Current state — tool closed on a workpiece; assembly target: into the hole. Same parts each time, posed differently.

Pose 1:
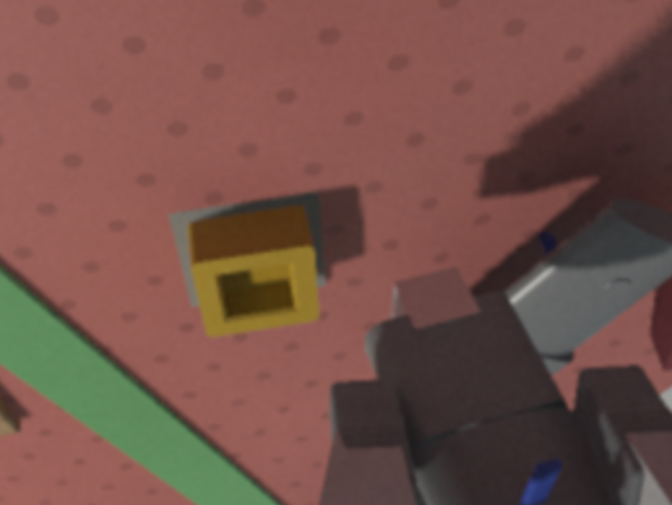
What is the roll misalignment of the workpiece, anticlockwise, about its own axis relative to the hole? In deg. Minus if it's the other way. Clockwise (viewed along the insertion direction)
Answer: -2
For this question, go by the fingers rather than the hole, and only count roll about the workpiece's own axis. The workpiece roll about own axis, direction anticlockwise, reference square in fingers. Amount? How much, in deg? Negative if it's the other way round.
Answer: 0
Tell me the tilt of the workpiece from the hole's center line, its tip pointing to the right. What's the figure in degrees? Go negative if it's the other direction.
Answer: -8
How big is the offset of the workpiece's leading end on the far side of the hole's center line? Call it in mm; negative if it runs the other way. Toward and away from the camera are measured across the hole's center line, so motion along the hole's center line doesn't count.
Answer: -1.1

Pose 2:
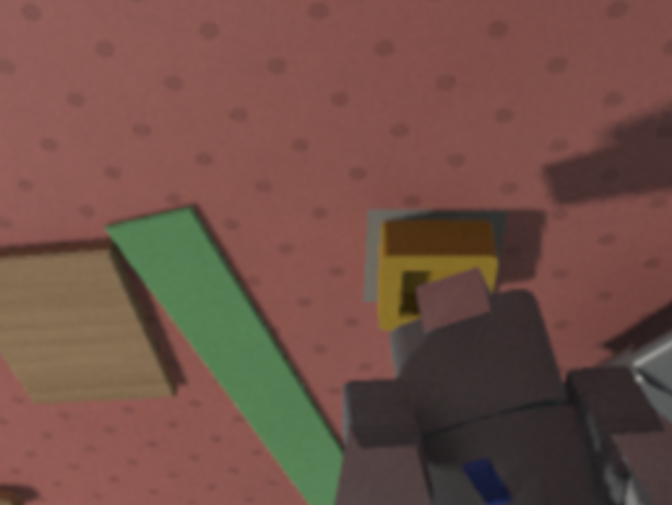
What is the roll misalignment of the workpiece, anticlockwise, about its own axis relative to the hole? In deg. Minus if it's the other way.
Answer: 24
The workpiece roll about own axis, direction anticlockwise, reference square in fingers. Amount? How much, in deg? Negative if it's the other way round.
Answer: 24
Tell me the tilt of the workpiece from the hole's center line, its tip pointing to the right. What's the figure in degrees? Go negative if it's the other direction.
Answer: -5
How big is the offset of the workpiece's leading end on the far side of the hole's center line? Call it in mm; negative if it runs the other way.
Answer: -12.9

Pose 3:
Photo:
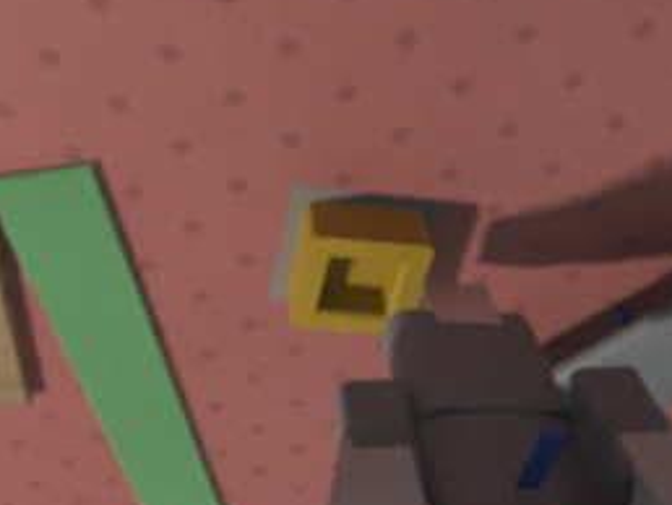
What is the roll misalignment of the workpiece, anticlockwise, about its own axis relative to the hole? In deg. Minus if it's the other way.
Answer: 1
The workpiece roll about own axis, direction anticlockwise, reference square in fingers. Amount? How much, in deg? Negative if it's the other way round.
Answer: -11
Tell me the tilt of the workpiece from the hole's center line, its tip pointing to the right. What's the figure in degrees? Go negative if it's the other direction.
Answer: -3
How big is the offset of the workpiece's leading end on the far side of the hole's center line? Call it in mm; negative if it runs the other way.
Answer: 5.1

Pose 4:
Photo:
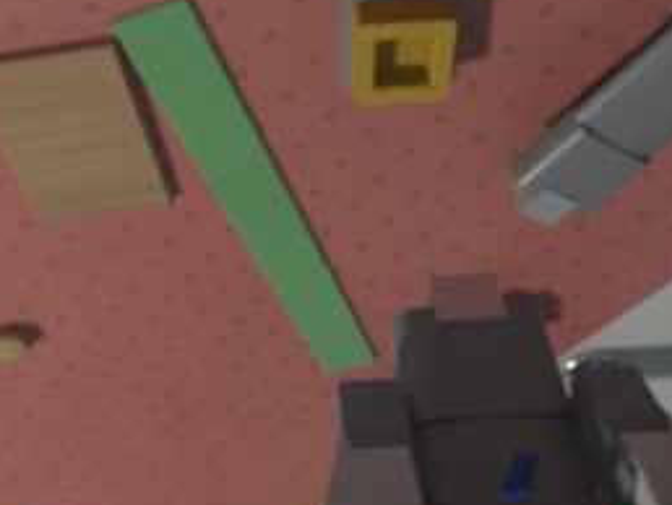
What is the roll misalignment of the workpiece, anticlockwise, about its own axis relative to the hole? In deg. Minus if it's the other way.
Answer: 0
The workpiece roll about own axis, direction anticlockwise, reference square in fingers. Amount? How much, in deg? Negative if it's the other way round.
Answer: 0
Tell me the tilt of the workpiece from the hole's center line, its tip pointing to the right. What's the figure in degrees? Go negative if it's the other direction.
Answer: 0
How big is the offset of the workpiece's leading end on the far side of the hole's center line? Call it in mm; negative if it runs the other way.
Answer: 0.0

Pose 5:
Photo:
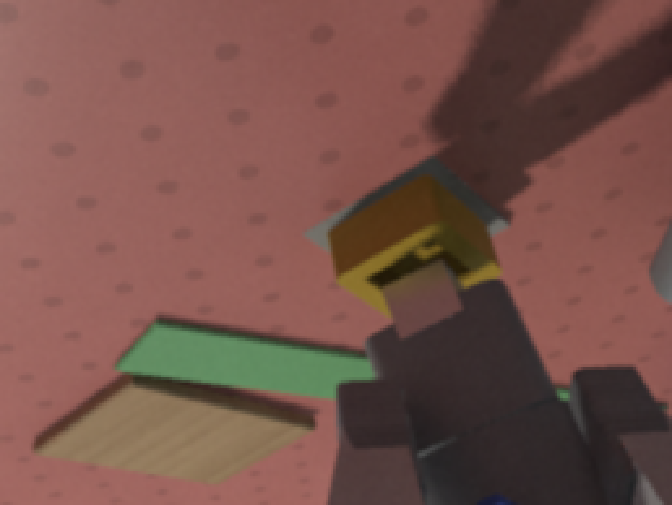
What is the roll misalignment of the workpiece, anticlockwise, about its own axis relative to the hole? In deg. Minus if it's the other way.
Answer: -10
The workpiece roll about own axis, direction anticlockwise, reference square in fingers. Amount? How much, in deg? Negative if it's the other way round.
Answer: 27
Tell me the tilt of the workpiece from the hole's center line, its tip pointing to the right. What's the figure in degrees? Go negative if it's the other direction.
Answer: -6
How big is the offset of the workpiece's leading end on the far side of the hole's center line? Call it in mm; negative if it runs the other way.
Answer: 0.5
